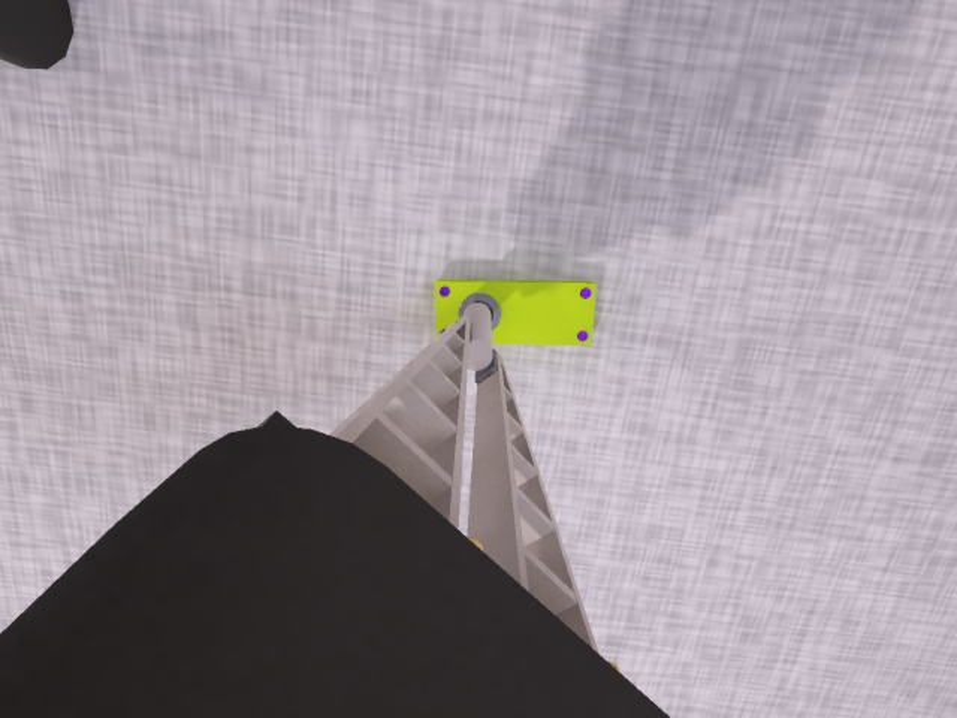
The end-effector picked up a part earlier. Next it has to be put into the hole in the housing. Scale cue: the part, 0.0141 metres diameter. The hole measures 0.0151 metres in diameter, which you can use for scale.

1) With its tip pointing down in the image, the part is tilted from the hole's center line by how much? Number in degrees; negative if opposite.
-11
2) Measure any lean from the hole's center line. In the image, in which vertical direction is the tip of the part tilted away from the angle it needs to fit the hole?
Up
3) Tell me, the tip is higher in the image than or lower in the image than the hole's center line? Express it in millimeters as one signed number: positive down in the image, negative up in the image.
-1.0
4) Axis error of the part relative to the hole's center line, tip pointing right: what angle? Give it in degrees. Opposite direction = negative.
0
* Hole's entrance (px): x=479, y=314
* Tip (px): x=477, y=315
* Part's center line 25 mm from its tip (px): x=476, y=333
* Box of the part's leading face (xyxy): [463, 302, 490, 328]
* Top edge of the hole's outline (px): x=479, y=300
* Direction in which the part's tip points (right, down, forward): [0.01, -0.42, 0.91]
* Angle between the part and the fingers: 0°
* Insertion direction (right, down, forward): [0.02, -0.24, 0.97]
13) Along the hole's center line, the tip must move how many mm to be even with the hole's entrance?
Unclear from nearly end-on: probably 5 to 29 mm. A side view would help.
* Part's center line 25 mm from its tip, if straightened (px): x=476, y=323
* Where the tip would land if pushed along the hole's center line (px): x=477, y=312
